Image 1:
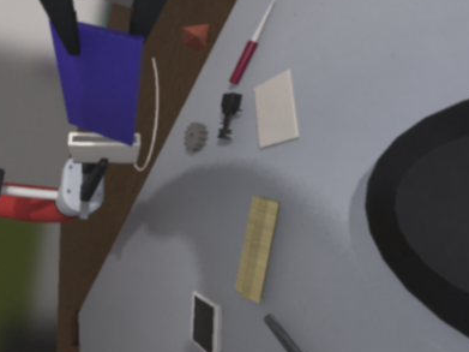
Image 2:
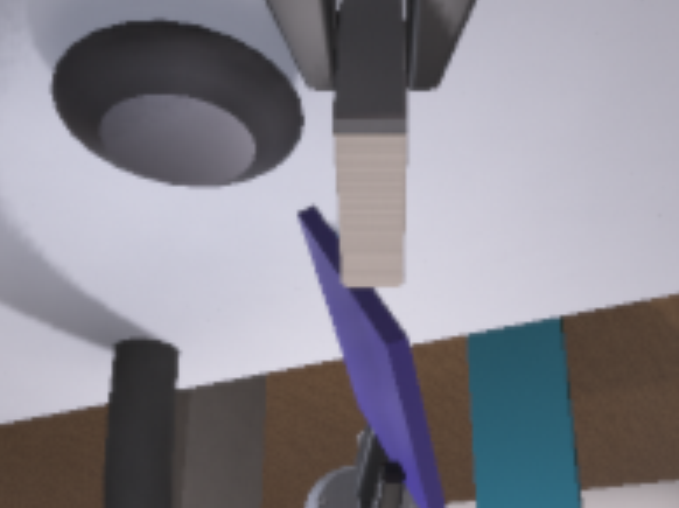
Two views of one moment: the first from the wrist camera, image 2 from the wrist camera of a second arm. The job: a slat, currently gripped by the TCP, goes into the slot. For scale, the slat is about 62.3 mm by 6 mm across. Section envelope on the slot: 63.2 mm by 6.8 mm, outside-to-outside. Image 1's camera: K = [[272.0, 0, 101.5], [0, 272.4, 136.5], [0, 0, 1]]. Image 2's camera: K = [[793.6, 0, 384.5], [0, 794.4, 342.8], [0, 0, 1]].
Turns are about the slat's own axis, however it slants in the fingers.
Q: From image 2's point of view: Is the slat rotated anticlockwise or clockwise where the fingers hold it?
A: Anticlockwise
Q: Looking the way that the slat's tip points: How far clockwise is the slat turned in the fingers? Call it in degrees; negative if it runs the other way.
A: 26
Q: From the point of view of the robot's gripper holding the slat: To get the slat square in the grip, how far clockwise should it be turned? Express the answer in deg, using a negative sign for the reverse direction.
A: -26
